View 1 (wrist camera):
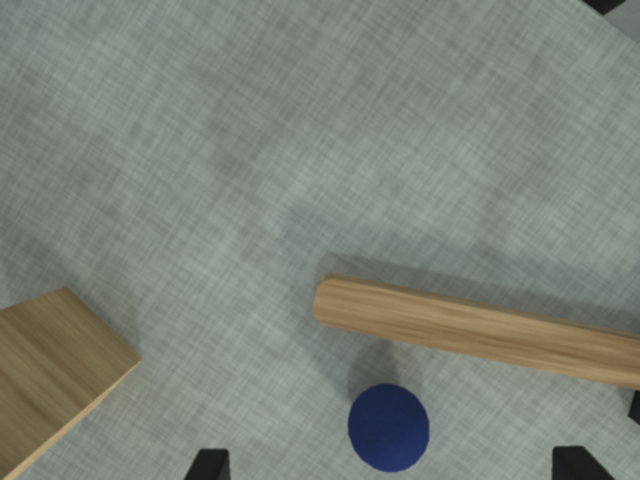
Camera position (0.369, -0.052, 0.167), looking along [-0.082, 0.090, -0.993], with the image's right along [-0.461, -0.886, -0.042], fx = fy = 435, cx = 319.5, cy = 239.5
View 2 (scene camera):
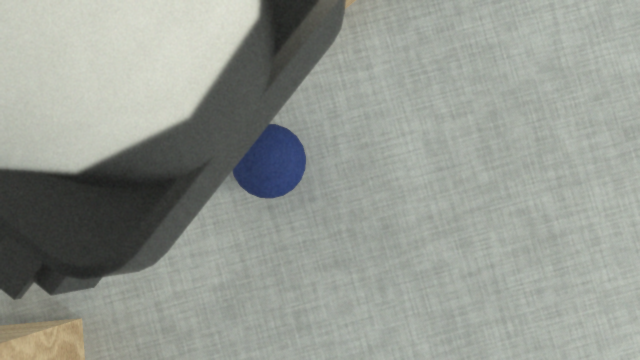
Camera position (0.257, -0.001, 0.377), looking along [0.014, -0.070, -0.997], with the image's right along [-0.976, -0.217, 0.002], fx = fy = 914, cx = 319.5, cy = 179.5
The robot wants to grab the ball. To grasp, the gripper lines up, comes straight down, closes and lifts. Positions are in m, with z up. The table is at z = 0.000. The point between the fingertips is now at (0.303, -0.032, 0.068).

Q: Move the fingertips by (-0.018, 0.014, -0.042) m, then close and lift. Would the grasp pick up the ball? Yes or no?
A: No

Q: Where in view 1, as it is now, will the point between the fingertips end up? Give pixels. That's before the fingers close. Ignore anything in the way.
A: (360, 454)

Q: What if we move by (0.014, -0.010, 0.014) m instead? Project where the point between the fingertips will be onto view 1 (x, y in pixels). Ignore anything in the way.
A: (407, 440)
